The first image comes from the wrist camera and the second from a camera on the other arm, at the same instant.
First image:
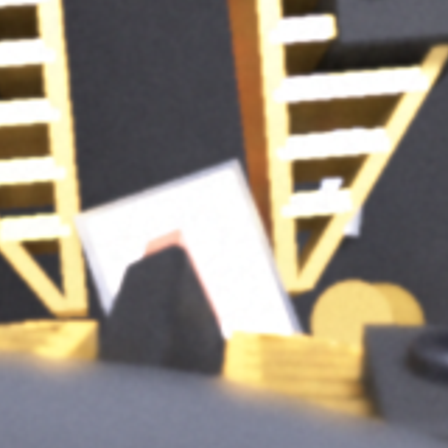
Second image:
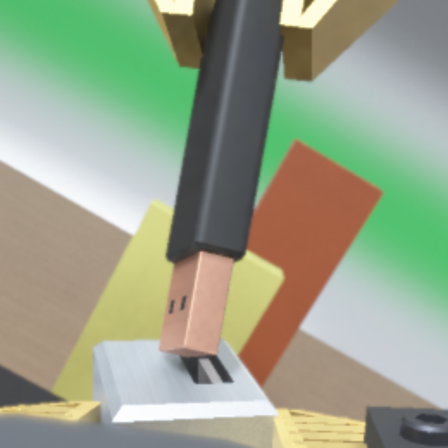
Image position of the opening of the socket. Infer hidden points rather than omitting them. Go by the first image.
(165, 309)
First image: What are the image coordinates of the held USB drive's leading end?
(185, 280)
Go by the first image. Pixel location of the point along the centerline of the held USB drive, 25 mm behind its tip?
(171, 355)
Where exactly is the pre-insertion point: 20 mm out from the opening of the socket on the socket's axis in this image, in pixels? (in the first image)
(169, 281)
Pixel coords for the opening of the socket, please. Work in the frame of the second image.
(204, 366)
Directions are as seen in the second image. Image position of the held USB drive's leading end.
(186, 352)
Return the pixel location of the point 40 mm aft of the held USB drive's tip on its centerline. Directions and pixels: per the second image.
(241, 45)
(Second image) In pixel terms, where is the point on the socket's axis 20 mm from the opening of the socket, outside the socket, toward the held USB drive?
(211, 211)
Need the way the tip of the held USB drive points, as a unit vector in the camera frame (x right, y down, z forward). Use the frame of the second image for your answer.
[-0.18, 0.98, -0.02]
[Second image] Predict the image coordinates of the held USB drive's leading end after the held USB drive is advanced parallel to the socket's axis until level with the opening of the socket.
(185, 372)
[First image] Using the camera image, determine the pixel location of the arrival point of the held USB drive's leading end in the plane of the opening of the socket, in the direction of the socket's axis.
(184, 284)
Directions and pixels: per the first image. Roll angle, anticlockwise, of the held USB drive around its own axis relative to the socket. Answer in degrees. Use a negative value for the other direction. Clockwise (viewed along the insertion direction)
4
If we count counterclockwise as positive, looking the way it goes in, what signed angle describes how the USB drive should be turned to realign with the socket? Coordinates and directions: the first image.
-4°
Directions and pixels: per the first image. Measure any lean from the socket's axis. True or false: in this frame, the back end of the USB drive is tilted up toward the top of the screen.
False
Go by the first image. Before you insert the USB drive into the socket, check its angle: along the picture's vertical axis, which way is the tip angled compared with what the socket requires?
Up
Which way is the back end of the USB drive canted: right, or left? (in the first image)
It's canted left.
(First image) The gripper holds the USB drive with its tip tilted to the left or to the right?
The tip is tilted to the right.
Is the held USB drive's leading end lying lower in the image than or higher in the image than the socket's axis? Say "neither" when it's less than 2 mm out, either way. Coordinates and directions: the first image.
Higher
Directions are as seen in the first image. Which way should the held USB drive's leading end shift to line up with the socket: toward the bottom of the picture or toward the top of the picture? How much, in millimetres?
Down, 2.8 mm
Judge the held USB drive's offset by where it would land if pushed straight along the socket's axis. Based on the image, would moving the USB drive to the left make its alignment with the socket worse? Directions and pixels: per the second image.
Yes
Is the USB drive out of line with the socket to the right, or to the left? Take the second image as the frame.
left
